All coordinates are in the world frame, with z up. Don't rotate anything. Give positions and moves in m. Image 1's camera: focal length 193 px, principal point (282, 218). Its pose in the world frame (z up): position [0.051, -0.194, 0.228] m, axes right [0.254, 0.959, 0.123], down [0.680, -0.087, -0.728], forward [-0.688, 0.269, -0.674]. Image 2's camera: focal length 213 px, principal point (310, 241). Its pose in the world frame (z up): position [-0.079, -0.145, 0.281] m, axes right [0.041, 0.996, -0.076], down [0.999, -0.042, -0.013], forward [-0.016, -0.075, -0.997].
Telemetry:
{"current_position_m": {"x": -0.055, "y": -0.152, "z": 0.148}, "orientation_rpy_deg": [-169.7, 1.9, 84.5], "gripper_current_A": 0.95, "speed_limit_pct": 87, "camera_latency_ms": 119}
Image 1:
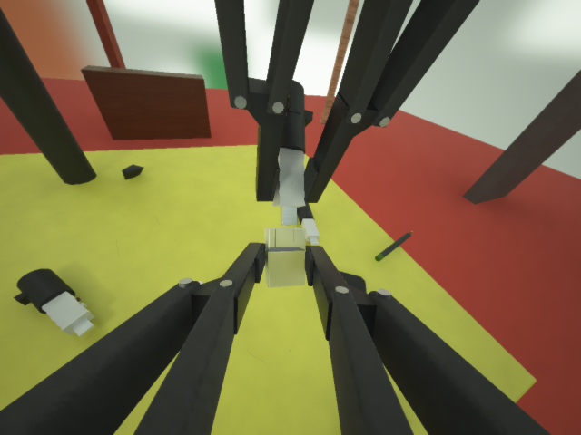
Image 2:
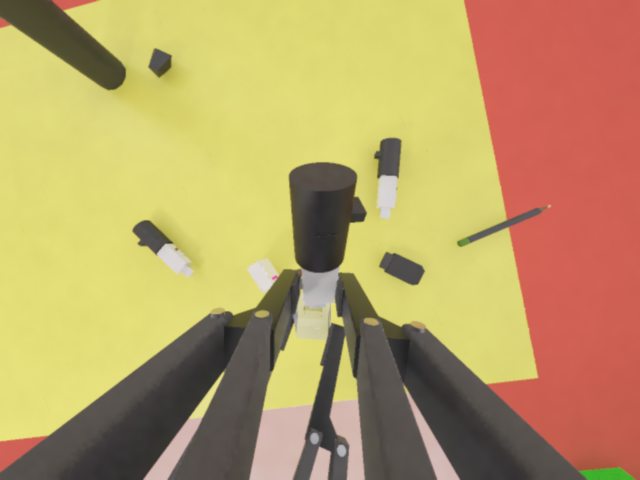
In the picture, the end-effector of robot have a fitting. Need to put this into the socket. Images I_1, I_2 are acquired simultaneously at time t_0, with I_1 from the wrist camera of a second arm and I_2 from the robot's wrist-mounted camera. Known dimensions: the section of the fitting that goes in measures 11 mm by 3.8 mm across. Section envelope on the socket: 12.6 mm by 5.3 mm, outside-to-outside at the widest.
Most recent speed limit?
87%
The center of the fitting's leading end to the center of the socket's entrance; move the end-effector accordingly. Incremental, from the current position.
{"x": 0.001, "y": -0.003, "z": -0.002}
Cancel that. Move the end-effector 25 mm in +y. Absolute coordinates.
{"x": -0.055, "y": -0.127, "z": 0.148}
